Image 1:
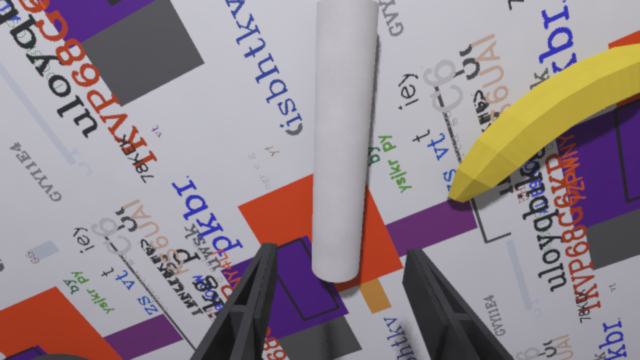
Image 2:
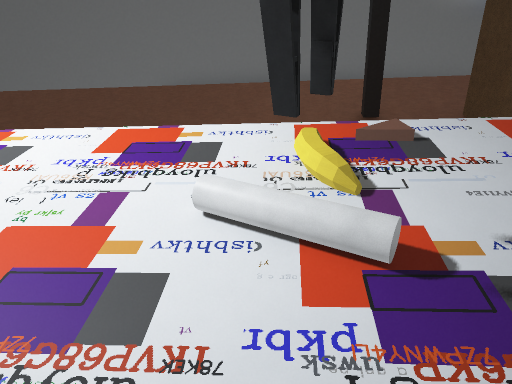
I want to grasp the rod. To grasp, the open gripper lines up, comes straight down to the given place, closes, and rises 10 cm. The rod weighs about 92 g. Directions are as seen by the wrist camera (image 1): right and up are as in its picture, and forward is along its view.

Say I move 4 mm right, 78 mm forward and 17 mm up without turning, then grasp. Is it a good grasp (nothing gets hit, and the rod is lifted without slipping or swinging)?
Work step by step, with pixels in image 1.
Open fingertips: (302, 197) and (375, 200)
Their height above the table: 17 mm
Way in: clear.
The fingers overlap it by 13 mm from their tips.
Width at the pads: 29 mm
Once gripped, the pads press on it about 5° from head-on.
Weight: about 92 g
Center of mass: (340, 154), 26 mm horizontally from the middle of where it's gripped
The pads can hold that.
Answer: Yes

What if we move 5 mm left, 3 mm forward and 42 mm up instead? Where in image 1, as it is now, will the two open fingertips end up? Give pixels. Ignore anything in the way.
(265, 135) and (388, 141)

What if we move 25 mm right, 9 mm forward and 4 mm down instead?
(350, 266) and (466, 271)

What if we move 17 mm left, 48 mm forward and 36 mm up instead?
(255, 161) and (342, 165)
